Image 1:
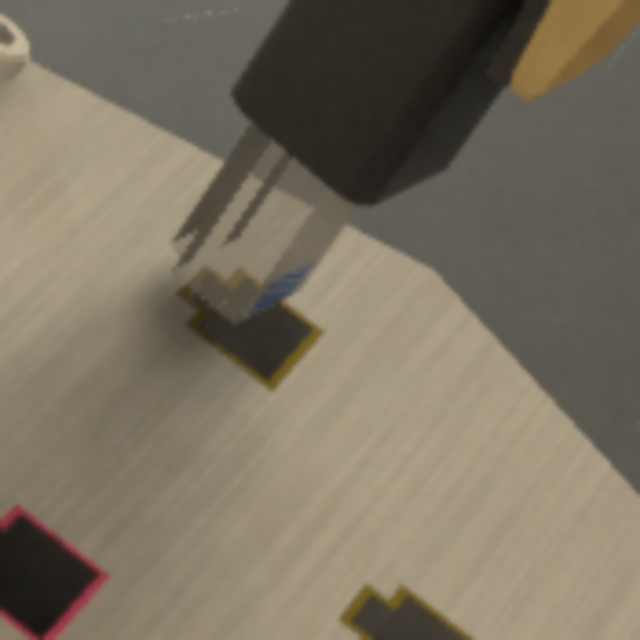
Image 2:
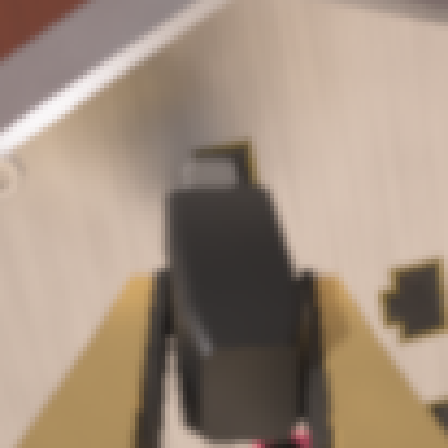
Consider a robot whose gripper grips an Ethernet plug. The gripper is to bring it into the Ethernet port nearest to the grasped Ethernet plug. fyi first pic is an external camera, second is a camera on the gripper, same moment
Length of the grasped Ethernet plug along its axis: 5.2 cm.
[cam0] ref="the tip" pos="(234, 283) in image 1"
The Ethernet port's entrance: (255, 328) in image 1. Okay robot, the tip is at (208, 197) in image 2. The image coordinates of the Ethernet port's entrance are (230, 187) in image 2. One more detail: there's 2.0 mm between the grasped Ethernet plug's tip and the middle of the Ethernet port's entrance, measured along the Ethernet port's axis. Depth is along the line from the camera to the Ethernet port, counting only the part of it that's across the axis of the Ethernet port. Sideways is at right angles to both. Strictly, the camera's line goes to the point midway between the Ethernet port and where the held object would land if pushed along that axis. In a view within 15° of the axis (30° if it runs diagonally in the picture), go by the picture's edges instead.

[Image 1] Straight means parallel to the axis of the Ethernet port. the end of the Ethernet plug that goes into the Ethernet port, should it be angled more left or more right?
left
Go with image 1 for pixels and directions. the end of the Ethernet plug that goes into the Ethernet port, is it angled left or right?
right
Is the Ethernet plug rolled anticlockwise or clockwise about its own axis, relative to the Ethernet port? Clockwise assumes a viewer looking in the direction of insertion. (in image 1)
Clockwise
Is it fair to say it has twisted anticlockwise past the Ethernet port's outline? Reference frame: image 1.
No
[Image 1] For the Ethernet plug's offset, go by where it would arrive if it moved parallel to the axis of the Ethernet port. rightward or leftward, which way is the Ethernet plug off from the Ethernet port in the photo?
leftward
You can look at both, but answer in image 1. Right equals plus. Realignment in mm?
3.4 mm
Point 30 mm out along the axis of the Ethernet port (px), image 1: (473, 33)
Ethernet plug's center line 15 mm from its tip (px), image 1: (336, 134)
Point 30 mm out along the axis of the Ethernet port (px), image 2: (262, 284)
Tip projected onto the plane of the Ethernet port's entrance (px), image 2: (206, 192)
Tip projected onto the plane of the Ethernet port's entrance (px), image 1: (221, 302)
